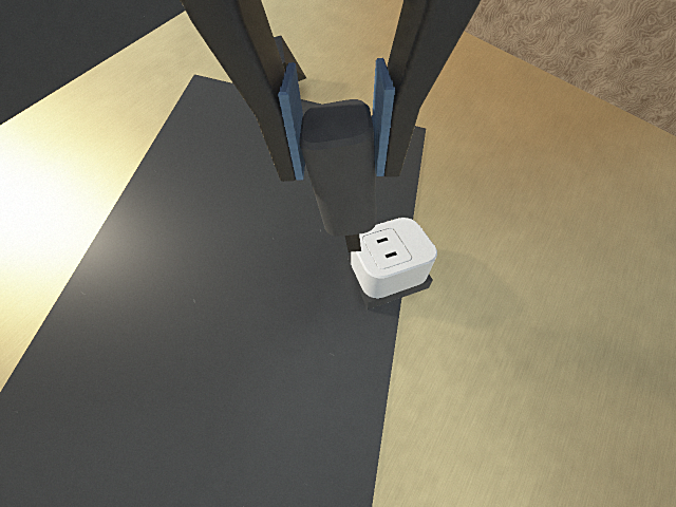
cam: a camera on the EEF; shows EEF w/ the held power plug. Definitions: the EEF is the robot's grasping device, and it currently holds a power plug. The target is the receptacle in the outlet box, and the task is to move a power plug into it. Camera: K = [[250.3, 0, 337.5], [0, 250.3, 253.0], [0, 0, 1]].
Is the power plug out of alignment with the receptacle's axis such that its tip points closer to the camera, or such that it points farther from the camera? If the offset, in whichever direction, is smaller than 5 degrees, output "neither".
neither
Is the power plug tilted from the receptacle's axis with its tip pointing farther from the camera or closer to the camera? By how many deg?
Farther, 3 degrees
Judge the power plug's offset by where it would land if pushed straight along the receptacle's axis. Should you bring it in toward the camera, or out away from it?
Out away from it
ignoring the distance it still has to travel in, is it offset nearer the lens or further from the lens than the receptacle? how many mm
nearer the lens, 24 mm
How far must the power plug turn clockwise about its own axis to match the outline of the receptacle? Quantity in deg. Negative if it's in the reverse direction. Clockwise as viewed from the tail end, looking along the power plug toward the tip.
-19
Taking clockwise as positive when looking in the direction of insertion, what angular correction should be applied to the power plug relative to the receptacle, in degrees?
-19°
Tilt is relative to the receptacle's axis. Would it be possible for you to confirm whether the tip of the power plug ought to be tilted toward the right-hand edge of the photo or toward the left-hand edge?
It ought to be tilted toward the left-hand edge.
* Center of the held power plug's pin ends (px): (354, 240)
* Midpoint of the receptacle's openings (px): (386, 247)
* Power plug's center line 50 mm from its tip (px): (339, 148)
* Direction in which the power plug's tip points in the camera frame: [0.15, 0.56, 0.82]
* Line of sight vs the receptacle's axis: 38 degrees
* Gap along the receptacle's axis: 33 mm
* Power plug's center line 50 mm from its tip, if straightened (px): (356, 144)
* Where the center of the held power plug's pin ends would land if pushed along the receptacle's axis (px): (353, 275)
